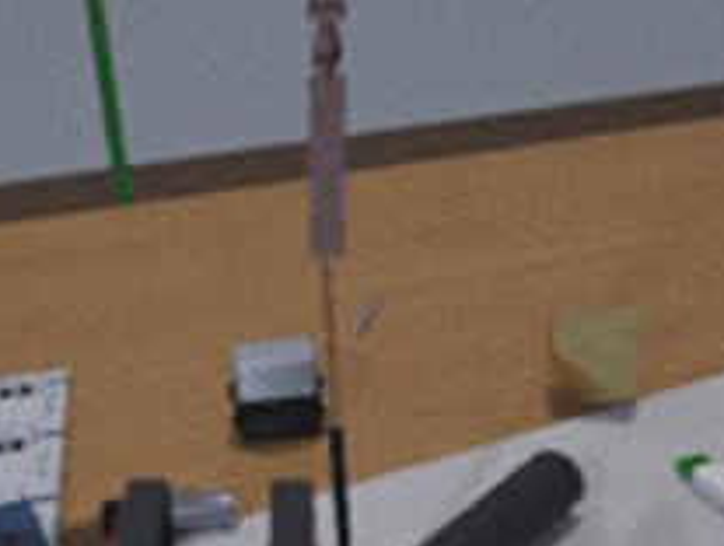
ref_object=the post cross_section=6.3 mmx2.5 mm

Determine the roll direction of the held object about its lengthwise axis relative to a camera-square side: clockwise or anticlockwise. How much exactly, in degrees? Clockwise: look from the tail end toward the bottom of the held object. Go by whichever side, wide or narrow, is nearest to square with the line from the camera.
Hard to tell from this view: somewhere between 27 degrees clockwise and 6 degrees anticlockwise. I'd look again from closer, or from another side.
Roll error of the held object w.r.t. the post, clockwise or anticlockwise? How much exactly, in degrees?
Unclear from this view: somewhere between 21 degrees clockwise and 12 degrees anticlockwise. I'd look again from closer, or from another side.
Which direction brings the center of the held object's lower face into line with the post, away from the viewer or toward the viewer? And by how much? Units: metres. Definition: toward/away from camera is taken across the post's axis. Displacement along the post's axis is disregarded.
Can't tell exactly from this view: somewhere between 0.0010 m away and 0.0150 m away. A closer look or another angle would help.
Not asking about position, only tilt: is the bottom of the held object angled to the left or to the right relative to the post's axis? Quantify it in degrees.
4 degrees left
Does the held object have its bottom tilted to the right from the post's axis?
no
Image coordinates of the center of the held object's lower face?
[327, 252]
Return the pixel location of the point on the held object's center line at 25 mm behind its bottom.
[327, 152]
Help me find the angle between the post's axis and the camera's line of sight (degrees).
72
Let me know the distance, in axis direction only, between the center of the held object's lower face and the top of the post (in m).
0.0052
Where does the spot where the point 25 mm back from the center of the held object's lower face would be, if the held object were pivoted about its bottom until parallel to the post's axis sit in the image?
[320, 154]
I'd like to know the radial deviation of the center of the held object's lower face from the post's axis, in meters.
0.0075
